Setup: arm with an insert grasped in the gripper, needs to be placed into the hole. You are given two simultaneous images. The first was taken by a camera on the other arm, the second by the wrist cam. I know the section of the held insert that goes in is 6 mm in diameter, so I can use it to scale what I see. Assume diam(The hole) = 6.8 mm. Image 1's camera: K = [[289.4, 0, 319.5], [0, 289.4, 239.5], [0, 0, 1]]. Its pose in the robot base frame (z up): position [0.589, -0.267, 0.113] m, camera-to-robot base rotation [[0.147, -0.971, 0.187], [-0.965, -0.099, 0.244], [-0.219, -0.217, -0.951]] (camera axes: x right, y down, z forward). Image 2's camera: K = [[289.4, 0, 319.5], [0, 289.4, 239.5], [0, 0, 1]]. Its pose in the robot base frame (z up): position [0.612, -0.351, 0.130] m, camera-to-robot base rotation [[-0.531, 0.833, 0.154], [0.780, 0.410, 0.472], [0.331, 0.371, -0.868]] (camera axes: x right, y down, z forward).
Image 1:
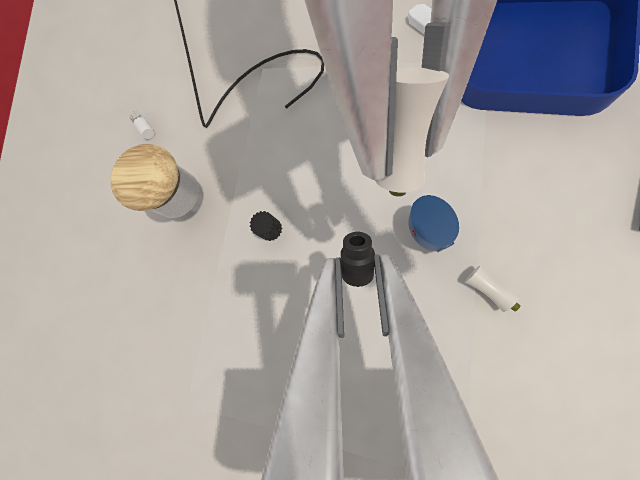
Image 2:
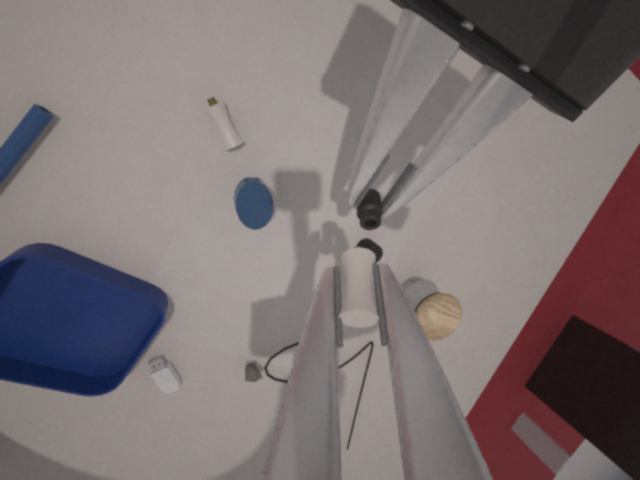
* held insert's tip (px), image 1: (397, 192)
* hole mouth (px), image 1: (357, 240)
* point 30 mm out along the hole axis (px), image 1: (356, 180)
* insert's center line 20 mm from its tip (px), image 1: (406, 136)
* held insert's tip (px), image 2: (358, 249)
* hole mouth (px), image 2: (370, 223)
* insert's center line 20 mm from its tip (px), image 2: (358, 284)
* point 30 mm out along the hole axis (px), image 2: (374, 266)
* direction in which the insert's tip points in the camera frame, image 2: [0.08, -0.77, 0.63]
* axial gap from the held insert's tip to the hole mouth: 27.9 mm
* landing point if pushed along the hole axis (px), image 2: (356, 209)
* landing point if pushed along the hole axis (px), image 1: (391, 249)
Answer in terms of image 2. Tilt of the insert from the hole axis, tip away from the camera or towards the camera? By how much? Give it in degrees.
2° away
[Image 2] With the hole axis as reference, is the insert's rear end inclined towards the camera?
yes
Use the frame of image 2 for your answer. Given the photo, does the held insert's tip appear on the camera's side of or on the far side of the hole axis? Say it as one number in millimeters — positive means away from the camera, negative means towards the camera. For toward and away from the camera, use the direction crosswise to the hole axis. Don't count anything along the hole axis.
-13.2
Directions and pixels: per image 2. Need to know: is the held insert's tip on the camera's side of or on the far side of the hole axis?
camera's side
